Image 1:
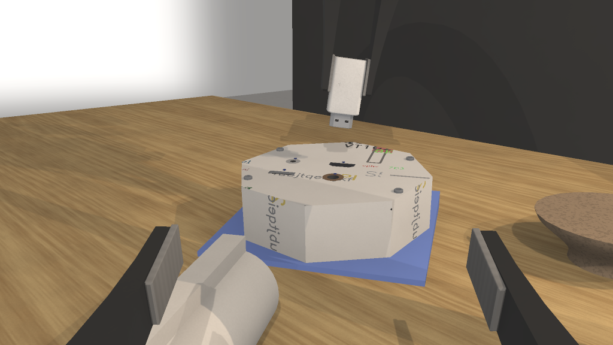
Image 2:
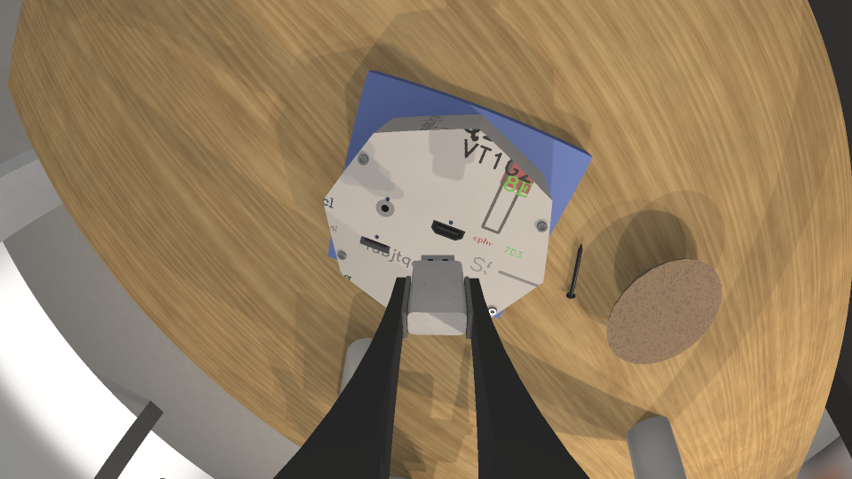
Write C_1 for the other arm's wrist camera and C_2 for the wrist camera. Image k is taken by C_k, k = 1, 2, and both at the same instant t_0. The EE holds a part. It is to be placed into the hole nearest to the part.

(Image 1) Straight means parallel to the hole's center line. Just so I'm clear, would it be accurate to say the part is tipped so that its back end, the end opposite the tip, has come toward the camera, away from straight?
No

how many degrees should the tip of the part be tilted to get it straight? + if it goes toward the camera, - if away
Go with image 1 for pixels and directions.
-5°

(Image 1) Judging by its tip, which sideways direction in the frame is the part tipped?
Left

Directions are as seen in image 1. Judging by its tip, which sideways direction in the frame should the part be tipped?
Right

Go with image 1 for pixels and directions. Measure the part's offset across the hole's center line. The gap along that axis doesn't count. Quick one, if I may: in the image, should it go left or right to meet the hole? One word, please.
right

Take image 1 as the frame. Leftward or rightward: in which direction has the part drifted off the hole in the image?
Leftward
